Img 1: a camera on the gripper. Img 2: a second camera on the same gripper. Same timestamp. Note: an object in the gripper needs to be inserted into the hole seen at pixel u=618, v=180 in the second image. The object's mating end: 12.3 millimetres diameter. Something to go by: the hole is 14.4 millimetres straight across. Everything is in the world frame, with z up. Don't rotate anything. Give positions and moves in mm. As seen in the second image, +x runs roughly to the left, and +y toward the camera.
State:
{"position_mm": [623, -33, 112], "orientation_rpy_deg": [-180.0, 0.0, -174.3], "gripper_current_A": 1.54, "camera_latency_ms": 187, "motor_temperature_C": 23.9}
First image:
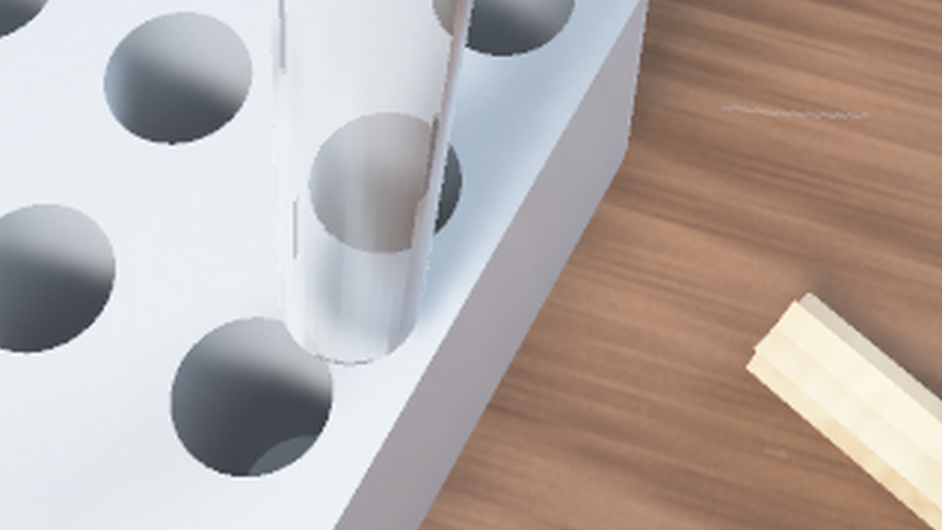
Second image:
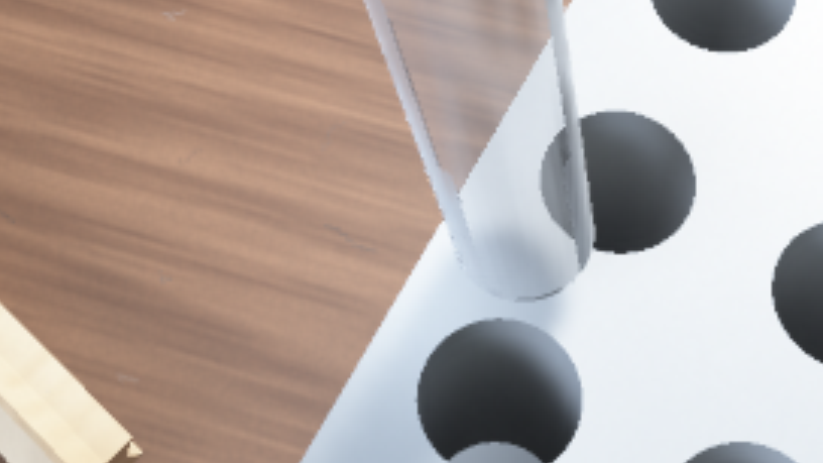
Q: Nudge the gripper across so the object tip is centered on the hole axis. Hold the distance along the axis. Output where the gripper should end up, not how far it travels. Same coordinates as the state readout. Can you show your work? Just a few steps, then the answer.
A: Now at [623, -33, 112]
Move by [-8, -8, 0]
x: 623 - 8 = 615
y: -33 - 8 = -41
z: 112 + 0 = 112
Answer: [615, -41, 112]
